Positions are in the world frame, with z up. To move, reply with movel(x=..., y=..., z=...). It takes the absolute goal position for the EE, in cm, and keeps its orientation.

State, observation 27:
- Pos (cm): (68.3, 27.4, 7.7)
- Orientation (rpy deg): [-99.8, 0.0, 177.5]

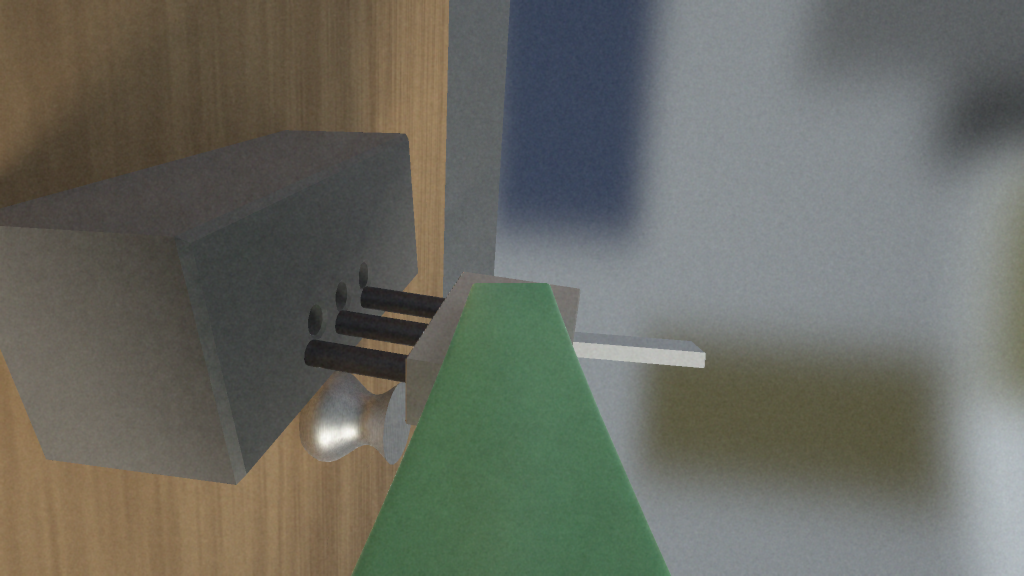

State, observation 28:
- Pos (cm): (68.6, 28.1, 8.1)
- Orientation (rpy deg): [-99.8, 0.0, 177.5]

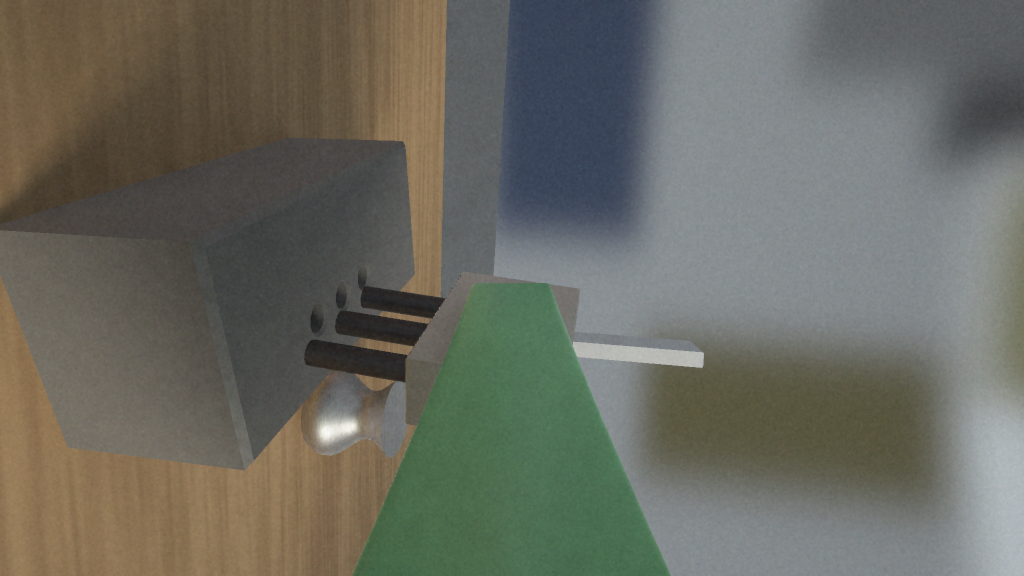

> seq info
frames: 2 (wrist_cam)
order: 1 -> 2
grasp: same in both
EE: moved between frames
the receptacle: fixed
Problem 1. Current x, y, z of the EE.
(68.6, 28.1, 8.1)
